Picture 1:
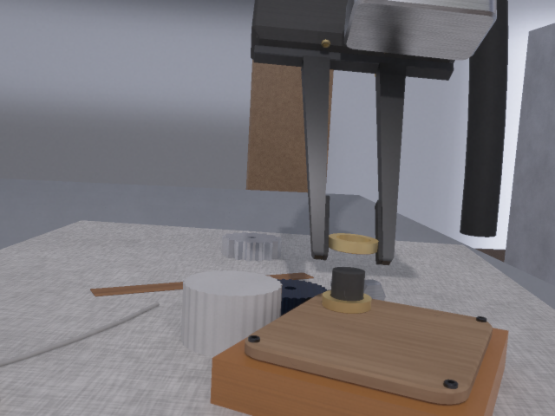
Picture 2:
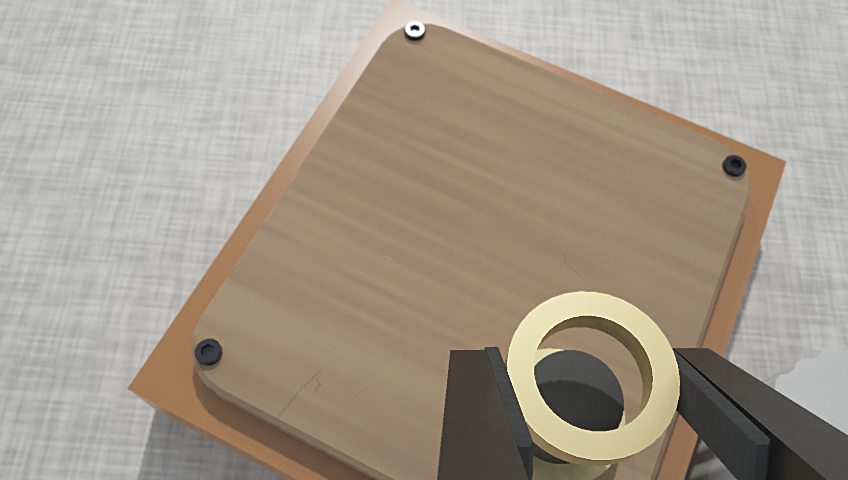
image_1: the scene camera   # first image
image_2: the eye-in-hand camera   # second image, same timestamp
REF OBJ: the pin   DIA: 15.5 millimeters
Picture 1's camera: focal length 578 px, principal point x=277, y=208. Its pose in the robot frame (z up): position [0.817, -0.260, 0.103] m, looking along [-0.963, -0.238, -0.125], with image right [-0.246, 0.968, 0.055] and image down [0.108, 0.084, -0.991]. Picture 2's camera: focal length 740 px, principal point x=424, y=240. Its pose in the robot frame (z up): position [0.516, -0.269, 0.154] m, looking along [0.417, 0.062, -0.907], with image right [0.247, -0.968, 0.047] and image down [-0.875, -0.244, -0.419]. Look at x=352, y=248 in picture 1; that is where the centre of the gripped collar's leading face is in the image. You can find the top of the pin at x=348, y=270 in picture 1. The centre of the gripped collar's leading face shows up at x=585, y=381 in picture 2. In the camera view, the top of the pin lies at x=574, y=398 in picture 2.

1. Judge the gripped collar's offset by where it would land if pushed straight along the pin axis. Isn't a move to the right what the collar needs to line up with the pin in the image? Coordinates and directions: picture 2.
Yes
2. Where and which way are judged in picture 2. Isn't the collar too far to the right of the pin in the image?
No
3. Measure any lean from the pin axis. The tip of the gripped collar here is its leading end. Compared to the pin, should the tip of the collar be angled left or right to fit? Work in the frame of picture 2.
Left.
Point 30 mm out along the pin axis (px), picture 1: x=353, y=207
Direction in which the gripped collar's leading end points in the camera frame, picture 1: [-0.09, 0.99, 0.15]
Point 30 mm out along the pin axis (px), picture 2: x=633, y=341
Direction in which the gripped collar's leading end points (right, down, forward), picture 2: [-0.01, 0.44, 0.90]
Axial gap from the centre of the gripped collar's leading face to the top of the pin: 10.6 mm
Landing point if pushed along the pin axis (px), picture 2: x=568, y=398
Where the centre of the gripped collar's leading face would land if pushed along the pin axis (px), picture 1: x=350, y=270
